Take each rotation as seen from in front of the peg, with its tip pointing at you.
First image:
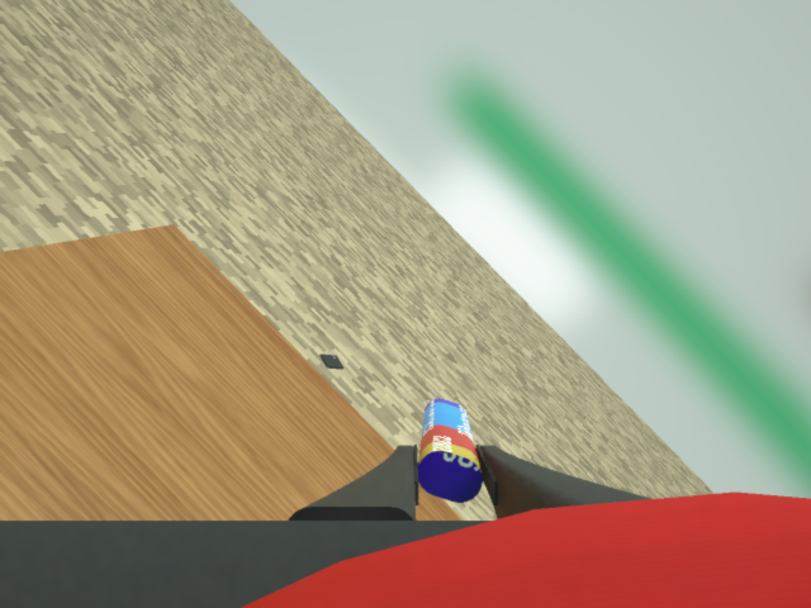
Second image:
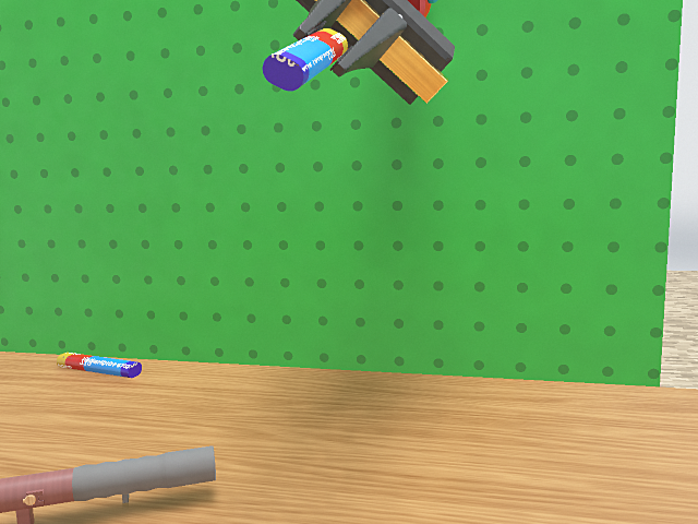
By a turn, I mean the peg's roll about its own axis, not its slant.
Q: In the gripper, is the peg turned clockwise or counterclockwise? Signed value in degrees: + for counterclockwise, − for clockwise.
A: 17
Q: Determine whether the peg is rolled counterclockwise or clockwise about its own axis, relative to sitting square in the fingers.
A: counterclockwise
